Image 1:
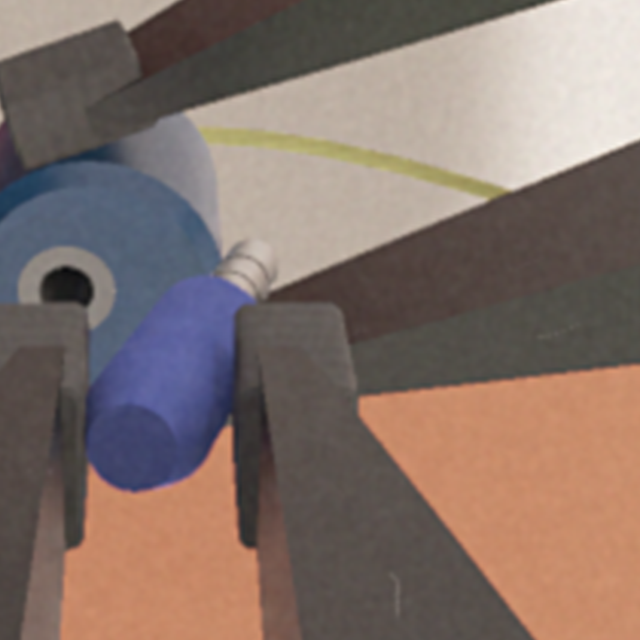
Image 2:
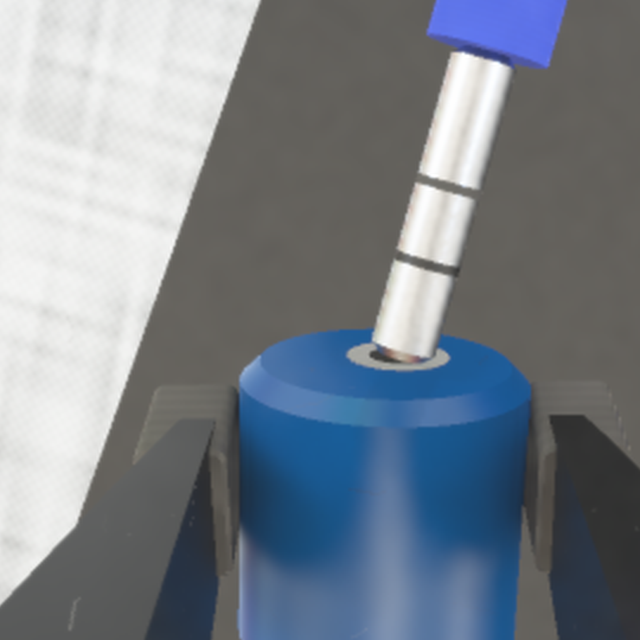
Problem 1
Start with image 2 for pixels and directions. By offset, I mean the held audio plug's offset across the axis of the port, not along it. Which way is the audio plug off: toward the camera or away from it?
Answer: Toward the camera, 22.8 mm.
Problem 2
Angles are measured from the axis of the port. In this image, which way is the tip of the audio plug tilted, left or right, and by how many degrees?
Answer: Left, 13 degrees
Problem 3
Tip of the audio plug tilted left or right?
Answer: Left
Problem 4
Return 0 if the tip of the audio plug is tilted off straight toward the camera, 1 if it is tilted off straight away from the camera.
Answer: 0
